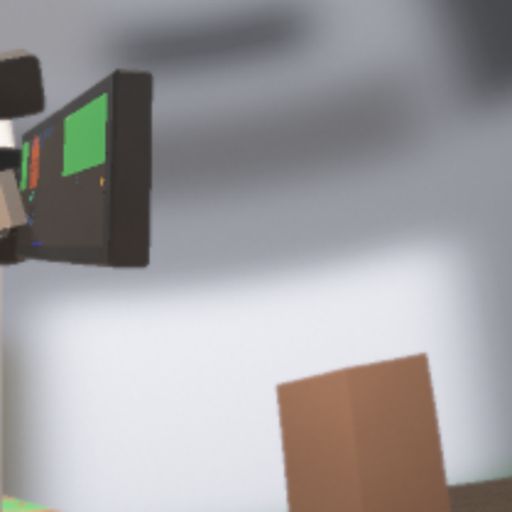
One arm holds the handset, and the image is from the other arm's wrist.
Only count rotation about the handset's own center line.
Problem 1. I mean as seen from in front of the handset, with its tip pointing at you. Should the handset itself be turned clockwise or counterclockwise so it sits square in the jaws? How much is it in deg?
Counterclockwise, 19 degrees
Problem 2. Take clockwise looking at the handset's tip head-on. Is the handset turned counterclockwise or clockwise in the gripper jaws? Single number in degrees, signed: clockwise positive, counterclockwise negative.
+19
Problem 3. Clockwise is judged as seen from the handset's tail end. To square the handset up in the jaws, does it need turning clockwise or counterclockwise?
Clockwise
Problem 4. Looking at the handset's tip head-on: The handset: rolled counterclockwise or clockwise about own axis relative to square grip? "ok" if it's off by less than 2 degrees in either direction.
Clockwise
